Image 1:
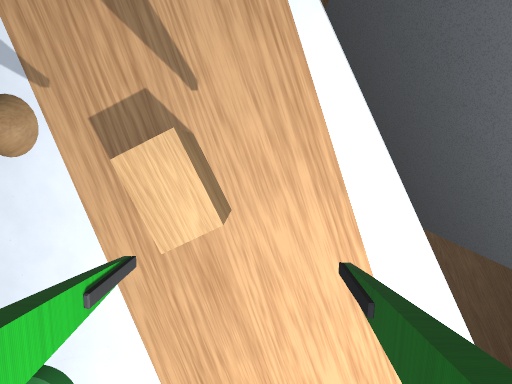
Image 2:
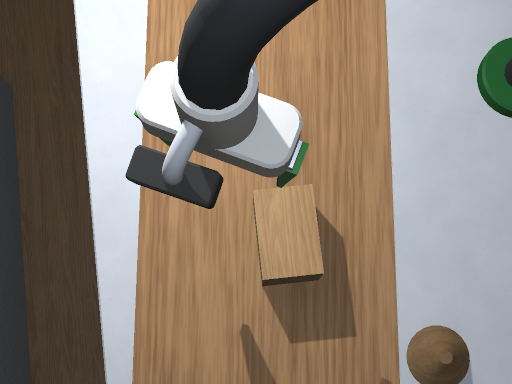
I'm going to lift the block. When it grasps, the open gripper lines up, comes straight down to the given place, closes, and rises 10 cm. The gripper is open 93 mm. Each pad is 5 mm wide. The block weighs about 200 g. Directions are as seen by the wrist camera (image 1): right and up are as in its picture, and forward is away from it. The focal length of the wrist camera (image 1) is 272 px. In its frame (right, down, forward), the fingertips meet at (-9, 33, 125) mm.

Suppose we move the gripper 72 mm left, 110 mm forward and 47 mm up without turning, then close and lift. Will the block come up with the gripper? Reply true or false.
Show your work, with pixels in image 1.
Open fingertips: (108, 174) and (215, 177)
Their height above the table: 53 mm
Way in: clear.
The fingers overlap it by 11 mm from their tips.
Width at the pads: 69 mm
Once gripped, the pads press on it about 25° from head-on.
Weight: about 200 g
Center of mass: (178, 188), 15 mm horizontally from the middle of where it's gripped
The pads can hold that.
Answer: true

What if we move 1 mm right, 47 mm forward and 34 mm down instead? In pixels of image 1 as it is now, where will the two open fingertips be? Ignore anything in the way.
(170, 296) and (317, 300)

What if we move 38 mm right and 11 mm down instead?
(218, 285) and (421, 291)

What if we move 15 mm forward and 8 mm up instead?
(149, 238) and (329, 244)

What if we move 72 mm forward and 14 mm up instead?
(180, 216) and (308, 220)
